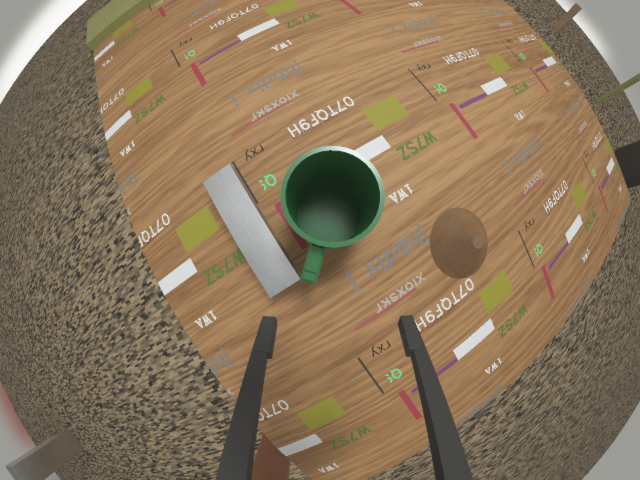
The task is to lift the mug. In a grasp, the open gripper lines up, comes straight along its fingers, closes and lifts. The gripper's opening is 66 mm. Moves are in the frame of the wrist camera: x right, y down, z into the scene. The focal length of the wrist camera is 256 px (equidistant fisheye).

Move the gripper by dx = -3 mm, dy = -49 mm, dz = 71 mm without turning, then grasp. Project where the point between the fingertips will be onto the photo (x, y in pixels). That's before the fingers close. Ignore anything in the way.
(328, 233)

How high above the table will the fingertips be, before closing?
63 mm

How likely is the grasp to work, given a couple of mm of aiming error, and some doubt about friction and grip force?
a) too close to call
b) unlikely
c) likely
c
